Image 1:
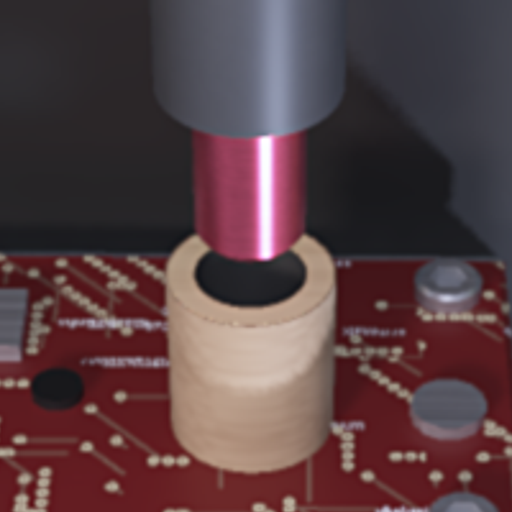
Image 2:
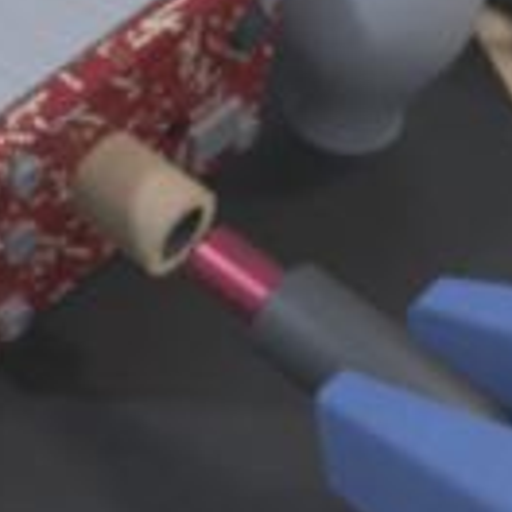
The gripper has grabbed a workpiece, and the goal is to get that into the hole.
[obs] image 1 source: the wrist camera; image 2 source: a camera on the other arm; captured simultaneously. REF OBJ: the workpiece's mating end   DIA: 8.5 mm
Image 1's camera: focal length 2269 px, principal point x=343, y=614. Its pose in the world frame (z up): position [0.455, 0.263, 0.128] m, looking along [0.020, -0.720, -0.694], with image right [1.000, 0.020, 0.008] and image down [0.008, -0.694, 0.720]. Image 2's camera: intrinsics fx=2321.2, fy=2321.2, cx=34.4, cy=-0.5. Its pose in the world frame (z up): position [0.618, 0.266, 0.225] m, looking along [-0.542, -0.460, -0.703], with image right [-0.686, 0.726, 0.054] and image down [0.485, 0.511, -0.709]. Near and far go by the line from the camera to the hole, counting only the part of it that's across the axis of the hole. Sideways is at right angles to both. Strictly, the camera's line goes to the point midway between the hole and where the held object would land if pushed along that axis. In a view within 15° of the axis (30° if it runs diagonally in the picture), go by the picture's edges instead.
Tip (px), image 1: x=250, y=238
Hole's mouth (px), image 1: x=250, y=273
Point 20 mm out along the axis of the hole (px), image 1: x=248, y=51
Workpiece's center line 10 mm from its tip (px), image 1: x=249, y=129
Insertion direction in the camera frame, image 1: [-0.02, 0.69, 0.72]
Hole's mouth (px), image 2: x=181, y=233
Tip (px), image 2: x=201, y=247
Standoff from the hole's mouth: 3.4 mm
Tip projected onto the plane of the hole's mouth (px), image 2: x=182, y=233
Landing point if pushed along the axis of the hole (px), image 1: x=250, y=273

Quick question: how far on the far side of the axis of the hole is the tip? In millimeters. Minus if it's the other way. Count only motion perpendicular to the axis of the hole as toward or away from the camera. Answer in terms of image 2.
0.0

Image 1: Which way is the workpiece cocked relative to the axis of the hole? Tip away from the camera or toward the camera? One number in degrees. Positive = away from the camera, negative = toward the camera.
0.4

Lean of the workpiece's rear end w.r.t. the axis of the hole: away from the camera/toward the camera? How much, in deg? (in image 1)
Toward, 0.4°
